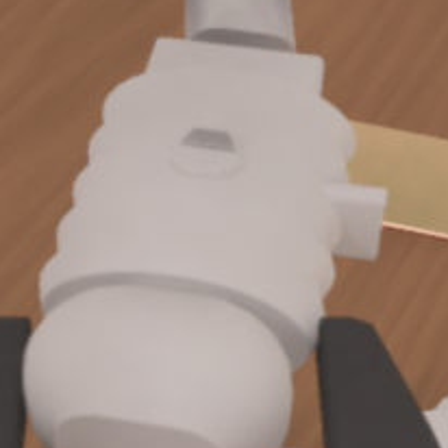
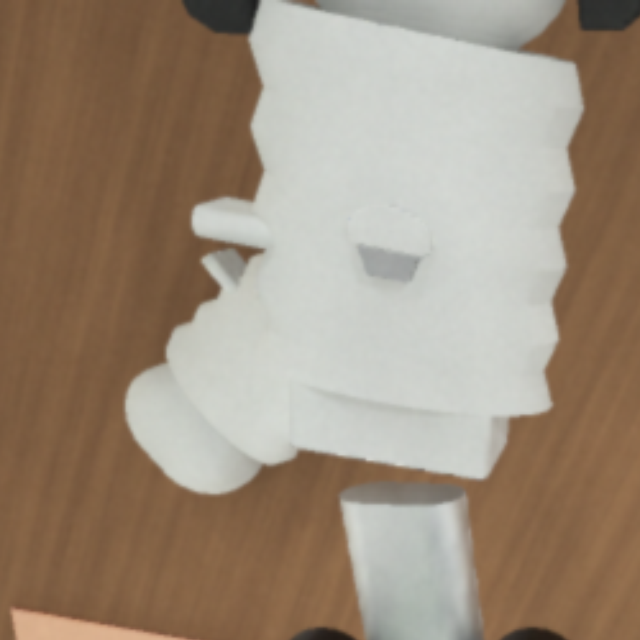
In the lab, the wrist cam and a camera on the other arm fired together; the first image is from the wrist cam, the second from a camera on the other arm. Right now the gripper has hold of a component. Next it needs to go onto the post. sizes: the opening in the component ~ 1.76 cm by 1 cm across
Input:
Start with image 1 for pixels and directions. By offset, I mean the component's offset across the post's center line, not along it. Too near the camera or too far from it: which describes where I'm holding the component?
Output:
Too far from it.

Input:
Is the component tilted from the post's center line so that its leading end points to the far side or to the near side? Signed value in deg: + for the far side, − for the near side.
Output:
2

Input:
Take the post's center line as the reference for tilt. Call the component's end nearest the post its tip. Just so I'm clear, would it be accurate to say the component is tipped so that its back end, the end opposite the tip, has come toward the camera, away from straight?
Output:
Yes

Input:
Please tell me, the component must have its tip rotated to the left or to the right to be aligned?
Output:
To the left.

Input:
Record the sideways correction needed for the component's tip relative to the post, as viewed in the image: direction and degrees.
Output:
Left, 11°

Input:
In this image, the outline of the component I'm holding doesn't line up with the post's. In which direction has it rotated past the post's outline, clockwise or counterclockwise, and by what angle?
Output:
Counterclockwise, 9°.

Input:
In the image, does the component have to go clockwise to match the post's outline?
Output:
Yes.

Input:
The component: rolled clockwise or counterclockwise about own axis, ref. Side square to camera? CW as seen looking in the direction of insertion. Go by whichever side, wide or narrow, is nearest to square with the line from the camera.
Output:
counterclockwise
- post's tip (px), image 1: [240, 56]
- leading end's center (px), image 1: [237, 93]
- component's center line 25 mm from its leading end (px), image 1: [208, 203]
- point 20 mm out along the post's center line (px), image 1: [244, 143]
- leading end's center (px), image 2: [403, 444]
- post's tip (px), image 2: [402, 493]
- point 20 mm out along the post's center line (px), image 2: [379, 343]
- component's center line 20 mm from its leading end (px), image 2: [410, 293]
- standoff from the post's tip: 6.3 mm
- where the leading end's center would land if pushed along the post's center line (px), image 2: [410, 488]
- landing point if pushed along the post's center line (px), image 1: [236, 68]

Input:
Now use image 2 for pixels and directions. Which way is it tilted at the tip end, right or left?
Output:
left
